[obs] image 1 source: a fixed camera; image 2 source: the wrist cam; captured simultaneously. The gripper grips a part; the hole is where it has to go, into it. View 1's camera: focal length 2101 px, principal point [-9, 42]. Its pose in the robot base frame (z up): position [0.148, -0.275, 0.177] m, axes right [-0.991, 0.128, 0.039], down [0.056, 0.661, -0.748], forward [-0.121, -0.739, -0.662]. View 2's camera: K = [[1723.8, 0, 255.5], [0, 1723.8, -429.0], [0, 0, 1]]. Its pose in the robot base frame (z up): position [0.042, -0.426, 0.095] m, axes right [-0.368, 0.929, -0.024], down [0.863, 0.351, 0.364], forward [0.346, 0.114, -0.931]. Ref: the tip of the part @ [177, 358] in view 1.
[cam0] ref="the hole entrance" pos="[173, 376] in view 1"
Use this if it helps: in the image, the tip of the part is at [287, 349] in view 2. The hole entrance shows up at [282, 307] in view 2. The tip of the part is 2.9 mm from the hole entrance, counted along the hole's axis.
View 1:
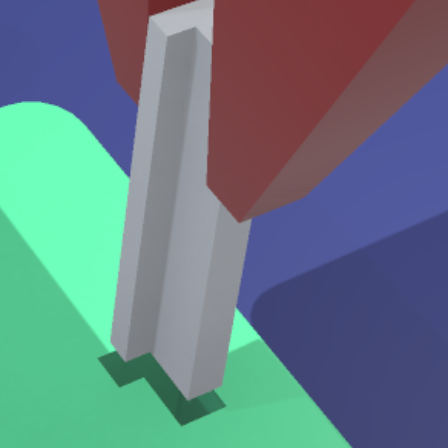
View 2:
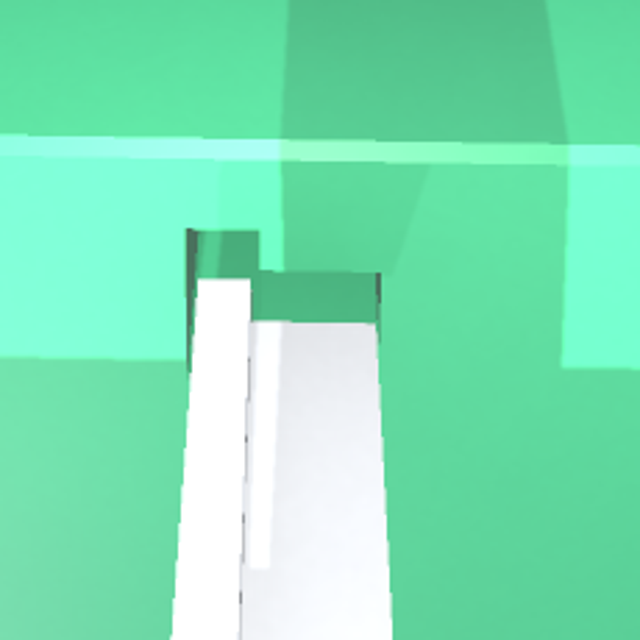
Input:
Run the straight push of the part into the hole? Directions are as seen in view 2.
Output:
Yes. It's lined up and straight, so slide it straight in.
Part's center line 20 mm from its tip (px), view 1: [200, 210]
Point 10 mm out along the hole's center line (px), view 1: [184, 306]
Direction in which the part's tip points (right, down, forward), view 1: [-0.04, 0.75, 0.66]
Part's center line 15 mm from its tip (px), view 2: [284, 611]
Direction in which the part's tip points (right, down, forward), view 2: [0.02, -0.36, 0.93]
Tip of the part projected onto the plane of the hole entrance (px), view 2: [287, 307]
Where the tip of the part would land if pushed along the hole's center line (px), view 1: [174, 378]
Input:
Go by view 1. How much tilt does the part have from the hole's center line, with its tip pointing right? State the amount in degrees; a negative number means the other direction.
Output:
0
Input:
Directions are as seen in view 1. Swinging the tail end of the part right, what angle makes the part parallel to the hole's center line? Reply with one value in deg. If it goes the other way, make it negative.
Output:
0
